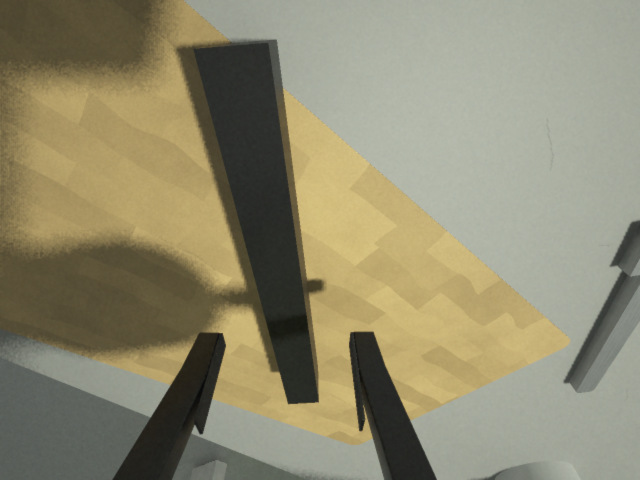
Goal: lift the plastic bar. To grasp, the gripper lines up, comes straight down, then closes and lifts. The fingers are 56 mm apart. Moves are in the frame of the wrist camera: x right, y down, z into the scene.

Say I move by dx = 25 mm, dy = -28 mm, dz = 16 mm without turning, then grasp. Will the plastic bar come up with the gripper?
No

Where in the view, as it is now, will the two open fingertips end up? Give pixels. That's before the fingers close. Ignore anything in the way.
[285, 272] and [396, 272]

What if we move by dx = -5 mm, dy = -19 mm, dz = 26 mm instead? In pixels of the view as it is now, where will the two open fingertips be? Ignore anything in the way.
[231, 287] and [335, 287]
